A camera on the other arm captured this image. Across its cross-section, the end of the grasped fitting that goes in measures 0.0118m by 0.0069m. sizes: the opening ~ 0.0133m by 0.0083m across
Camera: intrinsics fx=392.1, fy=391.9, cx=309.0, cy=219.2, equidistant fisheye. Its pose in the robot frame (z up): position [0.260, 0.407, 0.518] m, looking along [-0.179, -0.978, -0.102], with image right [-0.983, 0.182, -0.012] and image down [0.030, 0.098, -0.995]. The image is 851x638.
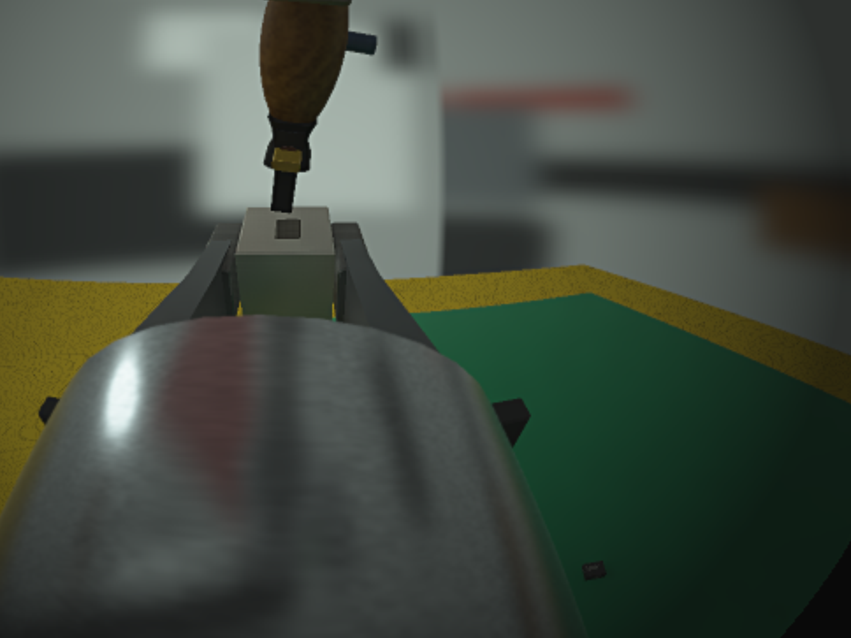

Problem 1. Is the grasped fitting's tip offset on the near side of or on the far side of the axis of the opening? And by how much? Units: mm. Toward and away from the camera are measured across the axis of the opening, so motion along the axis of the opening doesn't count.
far side, 3 mm
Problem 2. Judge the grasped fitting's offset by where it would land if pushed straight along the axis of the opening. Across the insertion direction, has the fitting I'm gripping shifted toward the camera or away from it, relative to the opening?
It has shifted away from the camera.
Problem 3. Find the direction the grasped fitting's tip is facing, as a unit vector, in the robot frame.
[0.06, -0.51, -0.86]
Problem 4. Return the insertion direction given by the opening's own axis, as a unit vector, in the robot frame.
[-0.05, -0.38, -0.92]
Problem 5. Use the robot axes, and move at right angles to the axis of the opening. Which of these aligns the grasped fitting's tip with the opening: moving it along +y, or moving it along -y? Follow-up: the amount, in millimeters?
+y, 3 mm
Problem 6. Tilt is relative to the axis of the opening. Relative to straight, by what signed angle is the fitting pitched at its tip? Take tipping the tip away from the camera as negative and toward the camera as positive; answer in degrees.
-7°
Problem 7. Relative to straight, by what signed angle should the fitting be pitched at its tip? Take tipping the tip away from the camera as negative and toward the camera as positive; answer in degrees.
+7°
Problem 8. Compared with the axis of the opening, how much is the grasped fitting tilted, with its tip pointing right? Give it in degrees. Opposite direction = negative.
-7
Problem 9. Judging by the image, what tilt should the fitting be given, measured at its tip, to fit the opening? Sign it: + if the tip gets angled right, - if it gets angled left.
7°
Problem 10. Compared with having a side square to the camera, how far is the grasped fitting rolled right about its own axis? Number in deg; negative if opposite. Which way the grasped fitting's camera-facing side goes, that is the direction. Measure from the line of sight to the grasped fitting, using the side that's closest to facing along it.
-1
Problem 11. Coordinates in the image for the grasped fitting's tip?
[282, 202]
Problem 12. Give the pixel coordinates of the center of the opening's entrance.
[287, 228]
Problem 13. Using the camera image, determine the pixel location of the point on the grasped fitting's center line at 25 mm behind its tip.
[291, 132]
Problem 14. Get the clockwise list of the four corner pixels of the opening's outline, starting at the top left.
[276, 219], [300, 219], [300, 238], [274, 239]
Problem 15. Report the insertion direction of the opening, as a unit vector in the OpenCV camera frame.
[-0.01, 0.88, 0.48]
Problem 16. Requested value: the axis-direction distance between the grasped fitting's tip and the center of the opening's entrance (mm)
8 mm
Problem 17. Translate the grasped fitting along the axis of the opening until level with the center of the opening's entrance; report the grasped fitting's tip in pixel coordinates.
[283, 225]
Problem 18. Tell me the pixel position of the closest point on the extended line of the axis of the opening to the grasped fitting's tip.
[287, 206]
